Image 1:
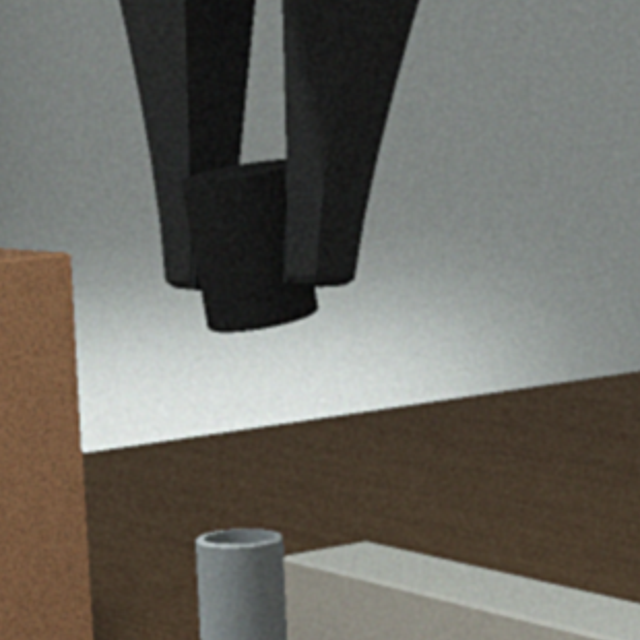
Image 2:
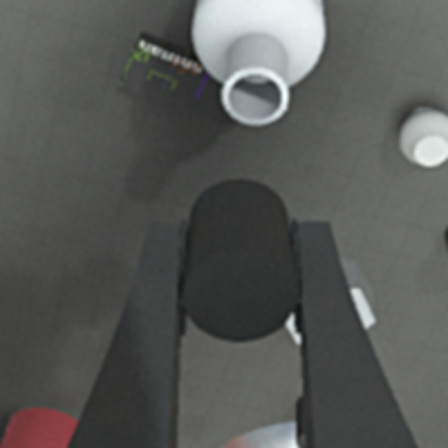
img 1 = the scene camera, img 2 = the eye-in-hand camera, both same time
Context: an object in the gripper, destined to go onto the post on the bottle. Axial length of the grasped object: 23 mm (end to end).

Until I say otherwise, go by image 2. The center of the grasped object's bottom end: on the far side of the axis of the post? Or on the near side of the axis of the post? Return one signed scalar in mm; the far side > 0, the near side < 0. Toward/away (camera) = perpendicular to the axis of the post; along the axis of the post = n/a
6
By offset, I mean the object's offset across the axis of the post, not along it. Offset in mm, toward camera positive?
-6 mm
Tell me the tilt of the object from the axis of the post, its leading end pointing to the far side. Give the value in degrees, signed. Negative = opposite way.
8
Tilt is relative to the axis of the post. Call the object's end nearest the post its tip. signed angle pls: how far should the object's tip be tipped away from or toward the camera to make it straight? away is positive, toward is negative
-8°
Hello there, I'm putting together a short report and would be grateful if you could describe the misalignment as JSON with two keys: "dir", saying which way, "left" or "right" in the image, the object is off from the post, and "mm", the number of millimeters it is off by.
{"dir": "left", "mm": 2}
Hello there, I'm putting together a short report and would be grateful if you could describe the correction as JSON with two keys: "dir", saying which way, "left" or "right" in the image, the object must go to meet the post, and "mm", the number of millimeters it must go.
{"dir": "right", "mm": 2}
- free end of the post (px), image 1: x=239, y=537
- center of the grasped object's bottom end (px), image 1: x=263, y=319
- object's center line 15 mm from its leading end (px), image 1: x=246, y=224
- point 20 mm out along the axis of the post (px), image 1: x=233, y=410
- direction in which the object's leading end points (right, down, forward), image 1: [0.19, 0.95, 0.24]
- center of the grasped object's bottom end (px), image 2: x=239, y=221
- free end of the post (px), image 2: x=255, y=97
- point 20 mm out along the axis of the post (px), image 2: x=252, y=152
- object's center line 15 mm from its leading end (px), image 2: x=239, y=268
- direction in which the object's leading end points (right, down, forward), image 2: [0.01, -0.32, 0.95]
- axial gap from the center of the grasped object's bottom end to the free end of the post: 34 mm
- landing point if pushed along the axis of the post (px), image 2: x=245, y=120
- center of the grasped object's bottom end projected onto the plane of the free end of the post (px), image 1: x=272, y=532
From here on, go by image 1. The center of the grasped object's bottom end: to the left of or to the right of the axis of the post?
right
